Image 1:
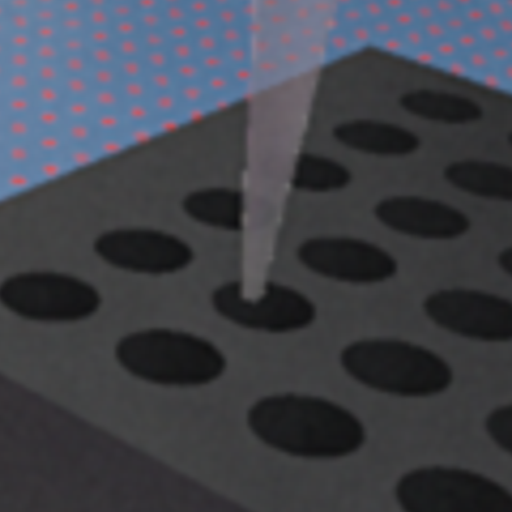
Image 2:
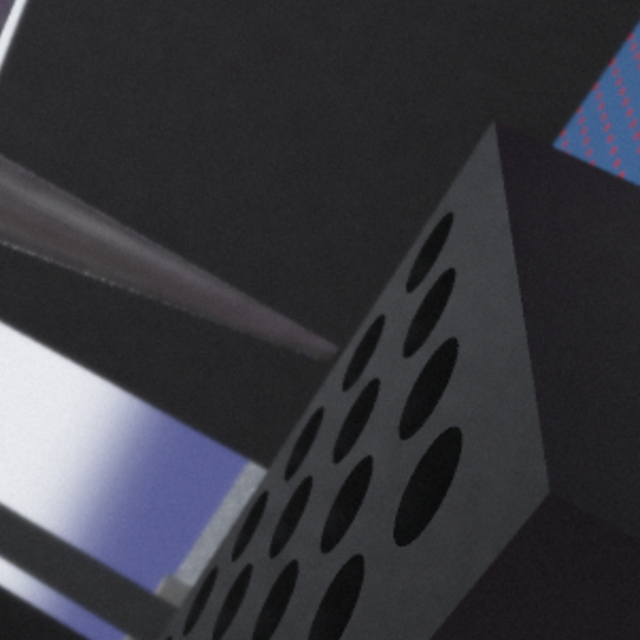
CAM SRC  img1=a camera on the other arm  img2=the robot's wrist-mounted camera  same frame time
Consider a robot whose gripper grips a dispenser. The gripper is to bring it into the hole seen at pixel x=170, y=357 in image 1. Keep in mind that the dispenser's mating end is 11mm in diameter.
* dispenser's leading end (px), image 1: [250, 295]
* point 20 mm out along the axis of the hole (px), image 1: [188, 198]
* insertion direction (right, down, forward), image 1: [-0.05, 0.92, 0.39]
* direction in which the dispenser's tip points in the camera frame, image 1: [-0.07, 0.94, 0.35]
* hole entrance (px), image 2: [428, 388]
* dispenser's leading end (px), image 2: [332, 355]
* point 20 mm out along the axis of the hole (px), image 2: [255, 299]
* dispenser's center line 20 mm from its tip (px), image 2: [171, 280]
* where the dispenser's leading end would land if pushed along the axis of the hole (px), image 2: [405, 393]
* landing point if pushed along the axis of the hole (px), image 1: [241, 364]
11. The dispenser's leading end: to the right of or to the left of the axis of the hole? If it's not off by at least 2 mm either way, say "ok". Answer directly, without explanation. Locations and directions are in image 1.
right
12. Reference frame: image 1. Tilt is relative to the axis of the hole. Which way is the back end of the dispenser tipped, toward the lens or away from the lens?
Away from the lens
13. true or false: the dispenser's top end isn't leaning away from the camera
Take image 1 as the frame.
false
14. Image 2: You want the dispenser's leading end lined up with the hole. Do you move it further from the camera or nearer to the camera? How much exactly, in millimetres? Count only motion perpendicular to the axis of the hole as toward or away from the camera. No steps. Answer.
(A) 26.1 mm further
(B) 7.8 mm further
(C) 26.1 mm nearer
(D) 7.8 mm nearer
D
